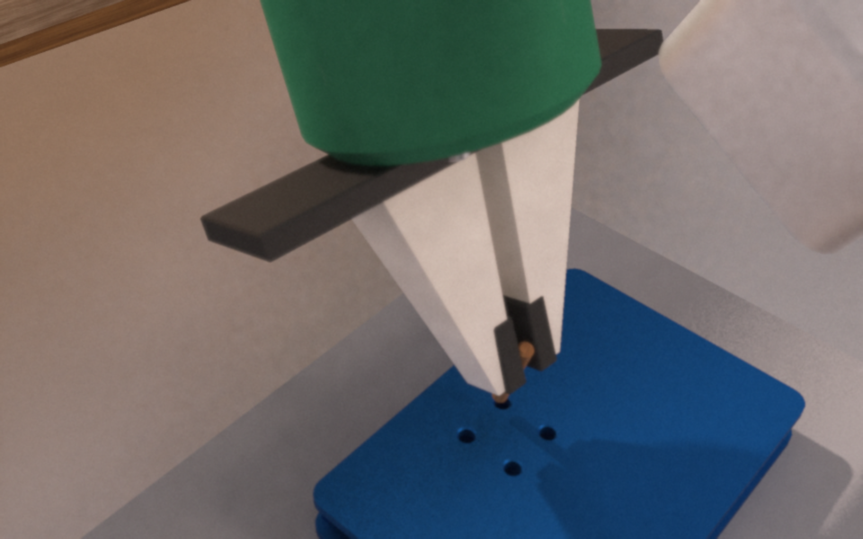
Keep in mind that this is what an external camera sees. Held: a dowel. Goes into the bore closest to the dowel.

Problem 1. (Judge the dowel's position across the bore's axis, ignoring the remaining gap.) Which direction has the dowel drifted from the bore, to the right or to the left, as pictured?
It has drifted to the left.
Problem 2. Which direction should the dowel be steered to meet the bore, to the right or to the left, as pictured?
It should be steered to the right.
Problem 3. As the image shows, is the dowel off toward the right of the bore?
No
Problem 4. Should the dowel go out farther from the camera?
Yes
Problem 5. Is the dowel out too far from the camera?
No
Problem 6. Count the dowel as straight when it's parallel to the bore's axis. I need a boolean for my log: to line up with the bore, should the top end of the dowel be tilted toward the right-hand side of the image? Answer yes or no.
no
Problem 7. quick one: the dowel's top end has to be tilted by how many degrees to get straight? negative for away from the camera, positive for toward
-16.1°
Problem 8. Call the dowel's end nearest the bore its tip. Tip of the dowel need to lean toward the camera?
Yes
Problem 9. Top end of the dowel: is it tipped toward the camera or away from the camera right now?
toward
